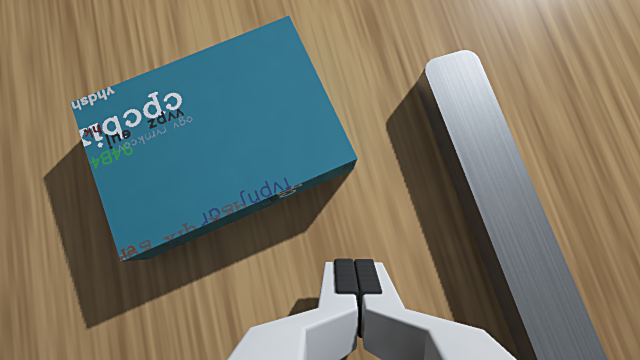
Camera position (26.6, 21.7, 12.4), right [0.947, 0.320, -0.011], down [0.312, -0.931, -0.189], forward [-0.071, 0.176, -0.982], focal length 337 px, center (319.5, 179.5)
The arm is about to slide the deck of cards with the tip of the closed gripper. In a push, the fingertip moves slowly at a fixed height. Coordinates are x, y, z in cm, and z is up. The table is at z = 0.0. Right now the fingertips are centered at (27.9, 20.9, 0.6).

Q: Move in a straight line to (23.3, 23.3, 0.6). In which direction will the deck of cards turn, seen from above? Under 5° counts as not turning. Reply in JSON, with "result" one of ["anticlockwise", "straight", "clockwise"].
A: {"result": "straight"}
